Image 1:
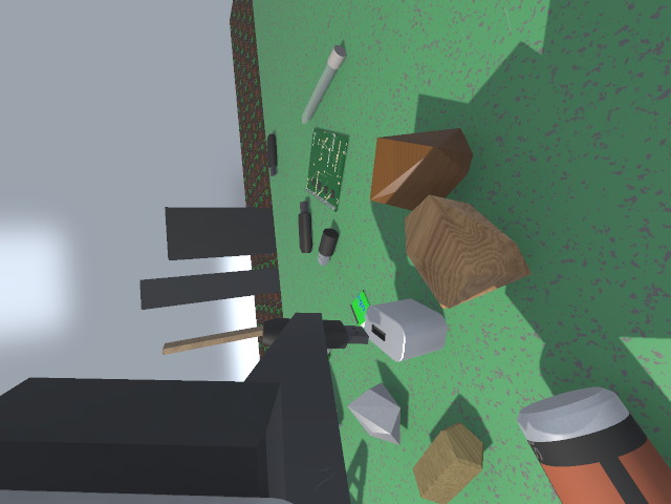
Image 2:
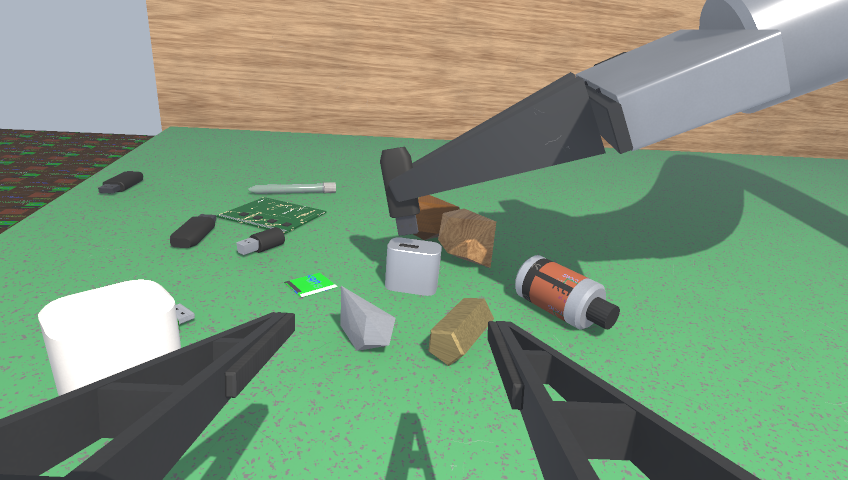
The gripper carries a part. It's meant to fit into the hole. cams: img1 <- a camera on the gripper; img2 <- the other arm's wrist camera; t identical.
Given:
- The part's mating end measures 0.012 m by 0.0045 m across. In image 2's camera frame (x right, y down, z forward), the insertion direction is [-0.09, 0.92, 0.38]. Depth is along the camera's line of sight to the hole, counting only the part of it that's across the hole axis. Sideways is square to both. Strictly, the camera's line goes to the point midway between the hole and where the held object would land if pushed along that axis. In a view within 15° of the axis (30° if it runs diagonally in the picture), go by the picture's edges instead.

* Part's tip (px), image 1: [364, 334]
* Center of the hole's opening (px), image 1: [378, 332]
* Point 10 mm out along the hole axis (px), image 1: [362, 336]
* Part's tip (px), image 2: [408, 233]
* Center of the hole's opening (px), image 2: [409, 245]
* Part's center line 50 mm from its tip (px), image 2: [394, 152]
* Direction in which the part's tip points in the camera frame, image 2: [0.16, 0.96, 0.25]
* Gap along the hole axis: 8 mm
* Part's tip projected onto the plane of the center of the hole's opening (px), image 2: [407, 245]
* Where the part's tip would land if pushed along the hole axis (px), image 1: [377, 331]
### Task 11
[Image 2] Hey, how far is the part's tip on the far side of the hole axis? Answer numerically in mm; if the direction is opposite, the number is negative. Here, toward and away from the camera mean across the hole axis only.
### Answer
0
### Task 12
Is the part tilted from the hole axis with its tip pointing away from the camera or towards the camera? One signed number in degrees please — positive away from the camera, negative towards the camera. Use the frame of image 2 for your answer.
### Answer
-8
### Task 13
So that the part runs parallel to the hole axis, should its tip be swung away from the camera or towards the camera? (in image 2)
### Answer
Away
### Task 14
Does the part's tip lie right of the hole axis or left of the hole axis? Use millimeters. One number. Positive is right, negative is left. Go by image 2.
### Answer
-1
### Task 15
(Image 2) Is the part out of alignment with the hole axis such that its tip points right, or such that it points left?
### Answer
Right
